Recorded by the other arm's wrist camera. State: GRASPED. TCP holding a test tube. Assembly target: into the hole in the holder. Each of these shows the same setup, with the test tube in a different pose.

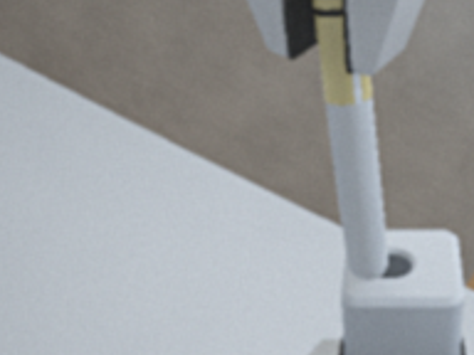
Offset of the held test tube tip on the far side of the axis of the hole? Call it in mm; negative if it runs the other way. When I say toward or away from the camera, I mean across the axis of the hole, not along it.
-7.3
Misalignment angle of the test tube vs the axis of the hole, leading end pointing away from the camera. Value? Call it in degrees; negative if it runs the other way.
-3
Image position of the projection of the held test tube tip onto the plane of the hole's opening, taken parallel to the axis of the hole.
[369, 283]

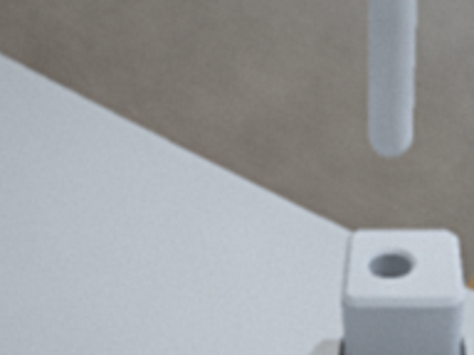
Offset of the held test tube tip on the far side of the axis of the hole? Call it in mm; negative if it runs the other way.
1.6
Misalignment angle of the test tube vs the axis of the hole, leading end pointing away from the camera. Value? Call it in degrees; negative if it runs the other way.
5
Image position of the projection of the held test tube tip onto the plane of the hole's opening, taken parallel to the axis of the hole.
[391, 258]

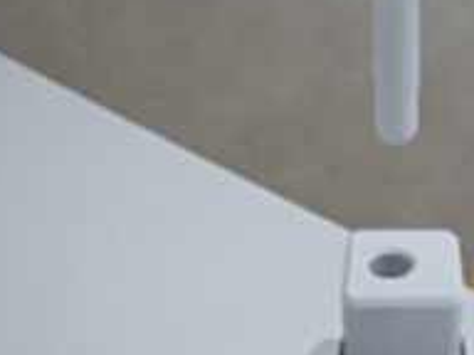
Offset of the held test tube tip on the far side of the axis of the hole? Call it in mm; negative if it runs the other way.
4.8
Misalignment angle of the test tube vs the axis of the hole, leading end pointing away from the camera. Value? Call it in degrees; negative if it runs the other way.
1
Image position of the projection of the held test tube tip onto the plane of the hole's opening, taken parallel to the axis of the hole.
[396, 250]

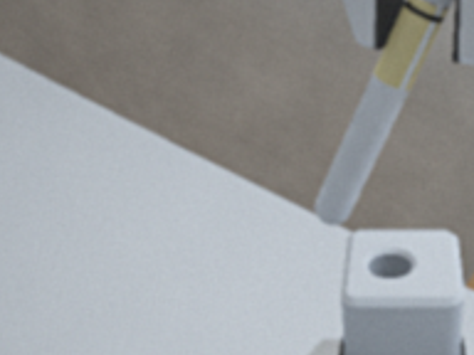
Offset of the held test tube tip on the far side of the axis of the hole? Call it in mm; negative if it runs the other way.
16.9
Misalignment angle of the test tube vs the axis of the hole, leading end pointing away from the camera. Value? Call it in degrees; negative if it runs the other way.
3
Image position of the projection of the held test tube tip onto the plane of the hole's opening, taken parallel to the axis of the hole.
[326, 223]

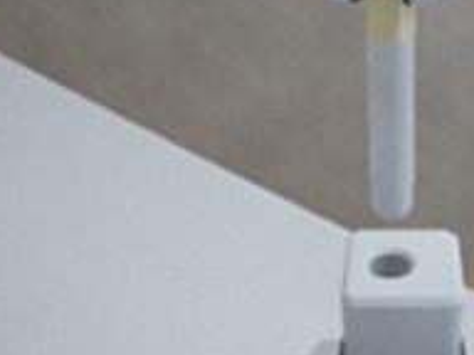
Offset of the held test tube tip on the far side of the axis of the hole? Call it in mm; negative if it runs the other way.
-0.3
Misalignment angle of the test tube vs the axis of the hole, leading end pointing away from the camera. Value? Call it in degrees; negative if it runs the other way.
0
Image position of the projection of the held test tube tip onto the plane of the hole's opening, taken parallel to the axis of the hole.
[392, 263]

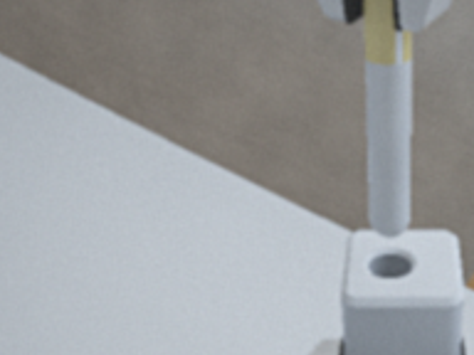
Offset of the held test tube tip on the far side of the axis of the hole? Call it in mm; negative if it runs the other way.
0.0
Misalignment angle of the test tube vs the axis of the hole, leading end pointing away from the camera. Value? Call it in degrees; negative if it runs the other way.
0
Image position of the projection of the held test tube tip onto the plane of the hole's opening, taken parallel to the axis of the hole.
[390, 262]

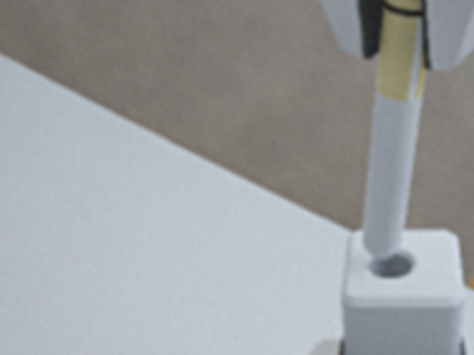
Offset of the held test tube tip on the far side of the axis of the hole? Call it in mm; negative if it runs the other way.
-0.5
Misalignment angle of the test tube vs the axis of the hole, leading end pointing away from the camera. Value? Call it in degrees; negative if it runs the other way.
5
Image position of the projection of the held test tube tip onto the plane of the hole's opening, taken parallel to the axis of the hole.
[380, 264]

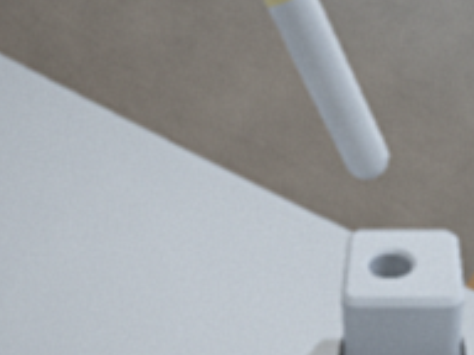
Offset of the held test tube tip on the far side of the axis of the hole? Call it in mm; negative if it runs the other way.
-3.2
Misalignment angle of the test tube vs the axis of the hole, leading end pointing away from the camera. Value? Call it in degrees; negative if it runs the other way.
2
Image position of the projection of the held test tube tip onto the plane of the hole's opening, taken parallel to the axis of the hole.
[377, 271]
